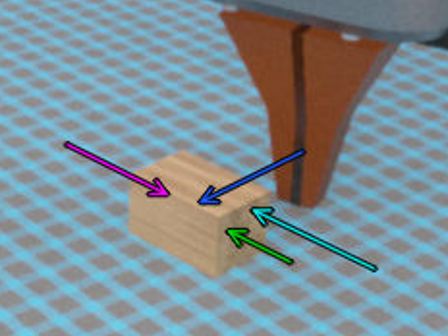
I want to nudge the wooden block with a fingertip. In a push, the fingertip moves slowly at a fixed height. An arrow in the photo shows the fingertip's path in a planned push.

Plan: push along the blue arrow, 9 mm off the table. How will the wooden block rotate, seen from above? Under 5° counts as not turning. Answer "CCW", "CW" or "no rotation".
CCW
